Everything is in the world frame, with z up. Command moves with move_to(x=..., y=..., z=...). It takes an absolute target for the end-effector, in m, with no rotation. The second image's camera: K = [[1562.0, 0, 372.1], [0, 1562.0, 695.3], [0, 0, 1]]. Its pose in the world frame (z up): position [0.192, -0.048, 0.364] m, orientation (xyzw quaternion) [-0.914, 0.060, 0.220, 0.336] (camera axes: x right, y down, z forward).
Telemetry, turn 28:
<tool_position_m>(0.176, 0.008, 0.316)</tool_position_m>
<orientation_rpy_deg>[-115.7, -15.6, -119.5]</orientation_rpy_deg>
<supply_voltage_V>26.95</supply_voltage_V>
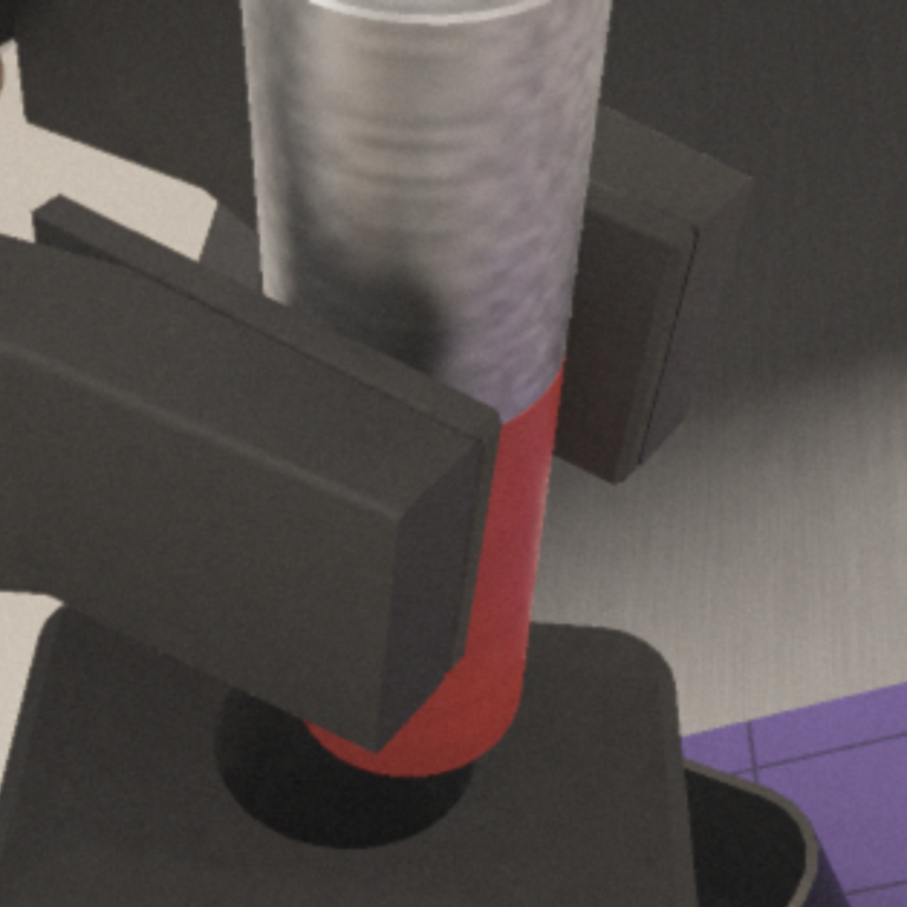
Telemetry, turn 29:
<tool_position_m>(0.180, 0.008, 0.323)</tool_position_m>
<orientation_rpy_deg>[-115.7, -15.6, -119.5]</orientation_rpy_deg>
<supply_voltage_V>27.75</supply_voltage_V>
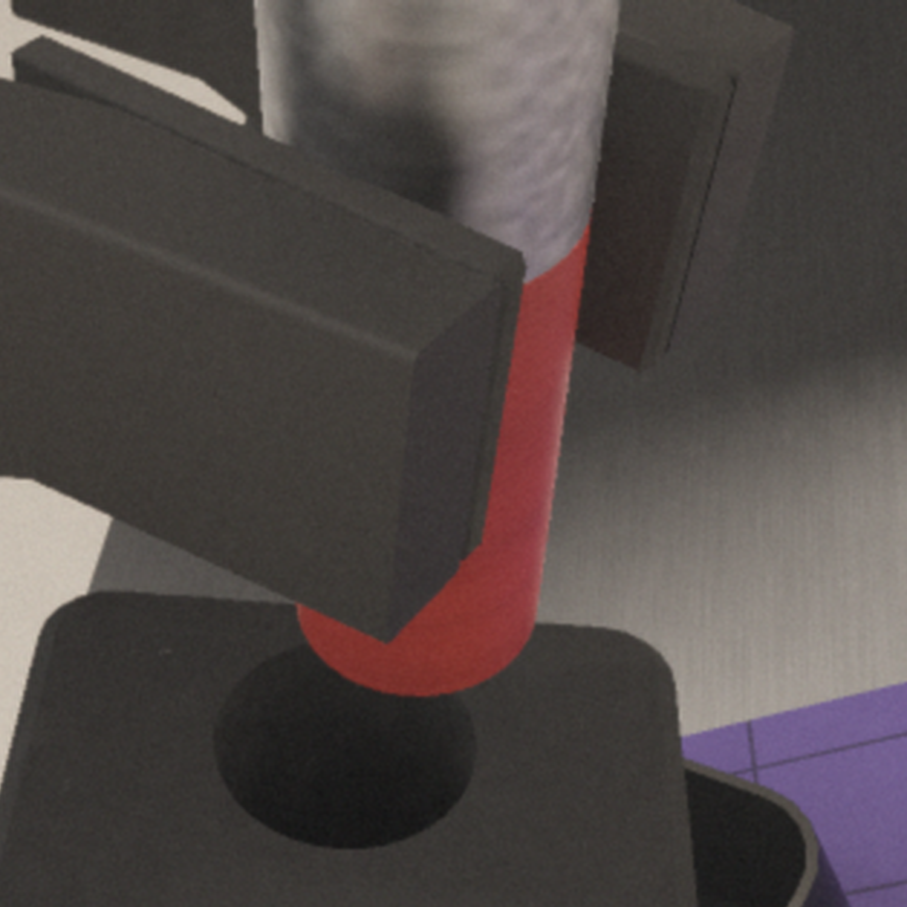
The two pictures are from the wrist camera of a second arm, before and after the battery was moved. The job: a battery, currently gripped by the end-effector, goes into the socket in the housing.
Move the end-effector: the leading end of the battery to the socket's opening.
move_to(x=0.171, y=0.007, z=0.314)
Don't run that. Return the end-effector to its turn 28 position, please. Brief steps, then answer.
Now at (0.180, 0.008, 0.323)
Move by (-0.004, 0.000, -0.007)
x: 0.180 - 0.004 = 0.176
y: 0.008 + 0.000 = 0.008
z: 0.323 - 0.007 = 0.316
Answer: move_to(x=0.176, y=0.008, z=0.316)
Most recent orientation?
[-115.7, -15.6, -119.5]
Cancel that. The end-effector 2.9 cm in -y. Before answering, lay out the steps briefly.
Now at (0.180, 0.008, 0.323)
Move by (0.000, -0.029, 0.000)
x: 0.180 + 0.000 = 0.180
y: 0.008 - 0.029 = -0.021
z: 0.323 + 0.000 = 0.323
Answer: move_to(x=0.180, y=-0.021, z=0.323)
